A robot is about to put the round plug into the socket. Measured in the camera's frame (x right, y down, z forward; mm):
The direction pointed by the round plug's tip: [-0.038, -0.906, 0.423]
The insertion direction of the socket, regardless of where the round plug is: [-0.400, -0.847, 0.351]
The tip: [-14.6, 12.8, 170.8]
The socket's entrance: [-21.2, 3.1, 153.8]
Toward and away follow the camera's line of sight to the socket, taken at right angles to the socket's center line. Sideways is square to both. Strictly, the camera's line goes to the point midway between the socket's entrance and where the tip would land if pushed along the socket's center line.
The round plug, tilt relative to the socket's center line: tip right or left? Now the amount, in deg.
Right, 21°
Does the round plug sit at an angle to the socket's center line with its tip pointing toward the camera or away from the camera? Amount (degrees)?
Away, 3°
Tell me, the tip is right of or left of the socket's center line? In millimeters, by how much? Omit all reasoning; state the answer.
Right, 4.4 mm
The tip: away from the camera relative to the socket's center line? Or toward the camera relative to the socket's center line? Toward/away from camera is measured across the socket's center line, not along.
Away
